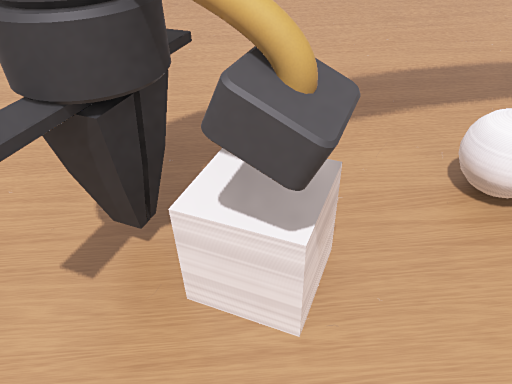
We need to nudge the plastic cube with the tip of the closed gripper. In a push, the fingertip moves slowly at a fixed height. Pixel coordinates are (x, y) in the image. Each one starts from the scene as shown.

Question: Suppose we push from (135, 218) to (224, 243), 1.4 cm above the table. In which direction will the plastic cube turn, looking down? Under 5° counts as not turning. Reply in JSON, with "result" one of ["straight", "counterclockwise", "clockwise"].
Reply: {"result": "straight"}

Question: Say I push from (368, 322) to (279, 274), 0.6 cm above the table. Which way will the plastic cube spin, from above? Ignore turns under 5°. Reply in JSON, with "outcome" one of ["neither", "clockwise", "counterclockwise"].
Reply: {"outcome": "neither"}

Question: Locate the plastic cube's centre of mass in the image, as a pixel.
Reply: (262, 232)

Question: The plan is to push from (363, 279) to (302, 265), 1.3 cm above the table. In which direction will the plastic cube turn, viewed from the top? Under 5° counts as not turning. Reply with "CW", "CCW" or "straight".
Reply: straight

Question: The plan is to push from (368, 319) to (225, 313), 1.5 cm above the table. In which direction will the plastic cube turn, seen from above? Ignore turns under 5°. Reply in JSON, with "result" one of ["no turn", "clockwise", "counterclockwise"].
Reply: {"result": "clockwise"}

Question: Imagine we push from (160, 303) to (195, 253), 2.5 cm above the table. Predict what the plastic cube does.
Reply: It slides, and turns clockwise by about 15° (seen from above).
